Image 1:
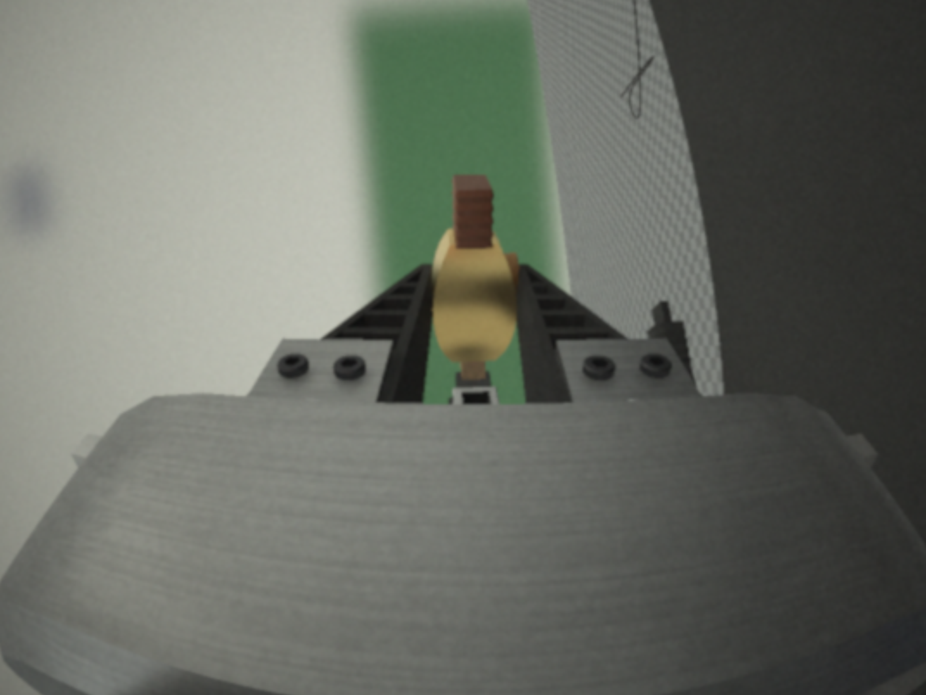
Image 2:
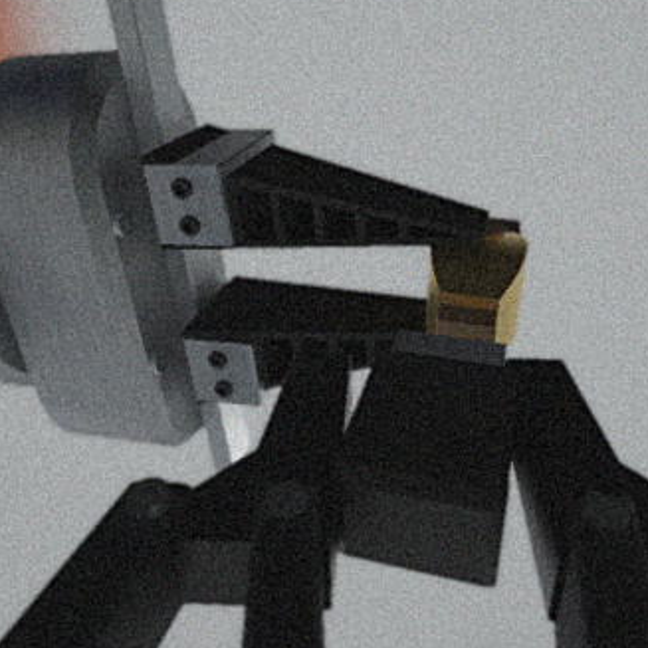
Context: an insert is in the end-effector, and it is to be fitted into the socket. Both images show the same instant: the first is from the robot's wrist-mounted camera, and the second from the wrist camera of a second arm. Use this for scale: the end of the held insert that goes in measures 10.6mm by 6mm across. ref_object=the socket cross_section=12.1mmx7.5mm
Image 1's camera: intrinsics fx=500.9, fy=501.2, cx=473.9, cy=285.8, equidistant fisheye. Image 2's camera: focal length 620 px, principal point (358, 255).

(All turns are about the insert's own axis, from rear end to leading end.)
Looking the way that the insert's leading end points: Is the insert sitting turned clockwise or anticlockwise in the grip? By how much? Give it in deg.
5 deg anticlockwise
